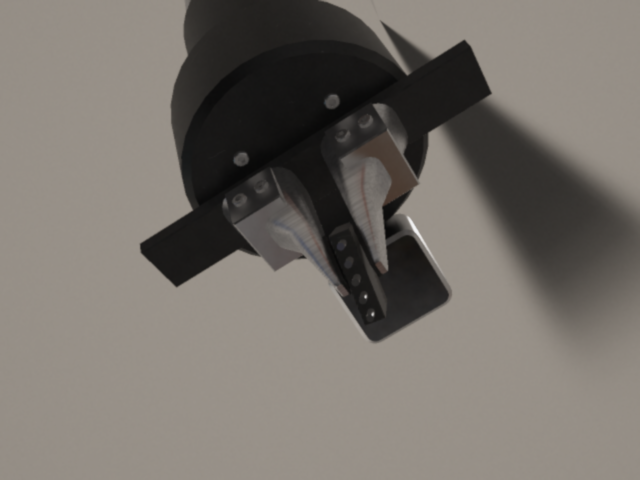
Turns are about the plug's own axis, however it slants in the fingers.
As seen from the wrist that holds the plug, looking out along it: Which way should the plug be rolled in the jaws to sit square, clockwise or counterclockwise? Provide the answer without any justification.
Clockwise
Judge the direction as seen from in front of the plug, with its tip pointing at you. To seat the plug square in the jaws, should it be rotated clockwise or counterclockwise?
Counterclockwise
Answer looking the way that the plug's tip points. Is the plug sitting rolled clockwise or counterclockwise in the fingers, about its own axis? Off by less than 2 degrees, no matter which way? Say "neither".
Counterclockwise
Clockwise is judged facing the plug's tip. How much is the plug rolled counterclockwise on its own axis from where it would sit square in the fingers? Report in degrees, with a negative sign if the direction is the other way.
-9.3
